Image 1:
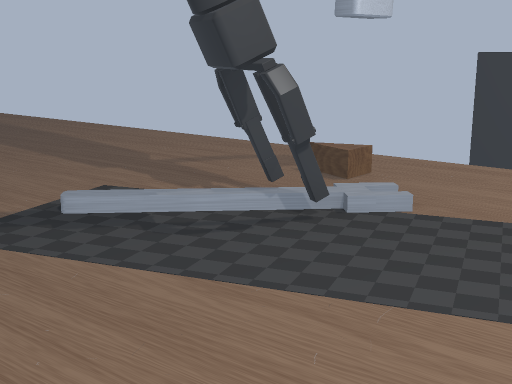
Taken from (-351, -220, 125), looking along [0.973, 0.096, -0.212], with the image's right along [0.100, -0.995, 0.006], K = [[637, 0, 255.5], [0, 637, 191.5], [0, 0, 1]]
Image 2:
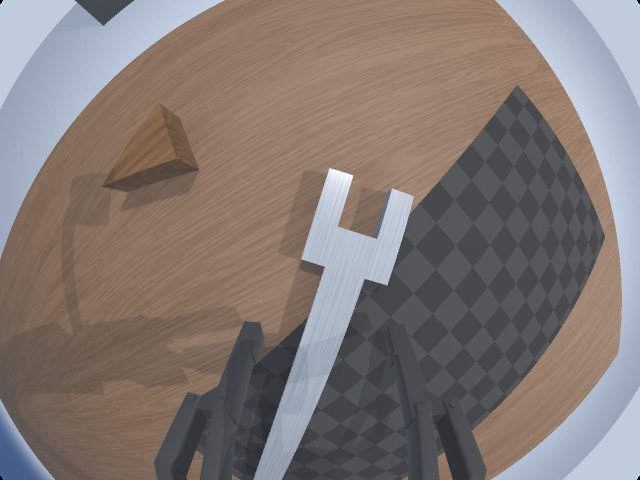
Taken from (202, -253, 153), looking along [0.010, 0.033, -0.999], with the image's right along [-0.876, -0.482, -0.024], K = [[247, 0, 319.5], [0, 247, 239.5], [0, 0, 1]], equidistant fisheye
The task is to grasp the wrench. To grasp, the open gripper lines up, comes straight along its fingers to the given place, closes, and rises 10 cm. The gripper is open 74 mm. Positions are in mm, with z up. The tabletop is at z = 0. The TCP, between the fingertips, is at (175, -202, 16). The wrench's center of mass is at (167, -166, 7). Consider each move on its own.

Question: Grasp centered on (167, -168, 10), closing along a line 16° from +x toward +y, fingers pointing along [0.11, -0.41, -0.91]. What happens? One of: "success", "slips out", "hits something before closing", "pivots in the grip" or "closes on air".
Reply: success

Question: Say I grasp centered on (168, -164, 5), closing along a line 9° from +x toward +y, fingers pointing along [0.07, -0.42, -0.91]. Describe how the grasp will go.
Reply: It's held firmly, and lifts cleanly.

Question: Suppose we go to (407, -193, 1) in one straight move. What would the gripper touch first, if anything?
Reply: The wrench

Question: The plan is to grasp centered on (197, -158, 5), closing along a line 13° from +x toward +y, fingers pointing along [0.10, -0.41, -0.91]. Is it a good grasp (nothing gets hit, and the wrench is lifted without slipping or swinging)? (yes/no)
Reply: no

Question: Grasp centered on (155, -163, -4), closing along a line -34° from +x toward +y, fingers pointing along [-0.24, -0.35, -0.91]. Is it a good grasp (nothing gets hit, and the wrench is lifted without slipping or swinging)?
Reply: No.

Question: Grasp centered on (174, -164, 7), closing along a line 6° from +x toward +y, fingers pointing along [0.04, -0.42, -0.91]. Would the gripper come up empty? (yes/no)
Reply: no

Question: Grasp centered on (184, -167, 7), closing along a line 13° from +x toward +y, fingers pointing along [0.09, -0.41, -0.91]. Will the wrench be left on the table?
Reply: No

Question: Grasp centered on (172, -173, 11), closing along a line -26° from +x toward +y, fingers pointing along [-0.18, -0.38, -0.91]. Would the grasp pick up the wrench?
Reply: No

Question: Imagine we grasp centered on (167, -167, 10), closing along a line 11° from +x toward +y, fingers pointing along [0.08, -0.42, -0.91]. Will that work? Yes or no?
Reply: Yes
